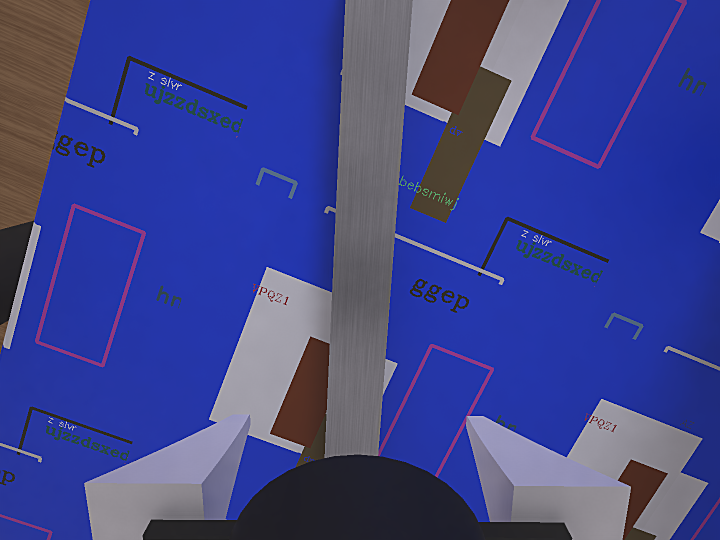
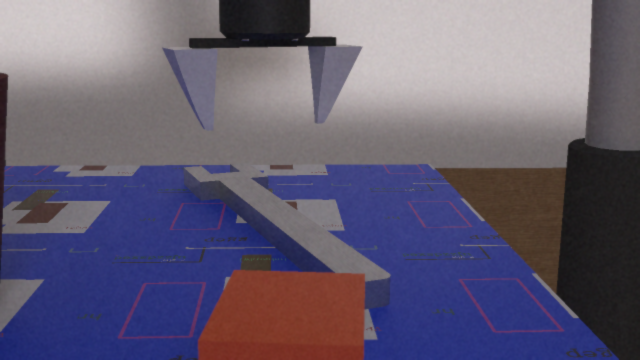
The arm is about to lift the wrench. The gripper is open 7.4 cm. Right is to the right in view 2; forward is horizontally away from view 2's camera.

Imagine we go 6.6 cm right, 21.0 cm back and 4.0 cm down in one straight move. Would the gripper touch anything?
No.
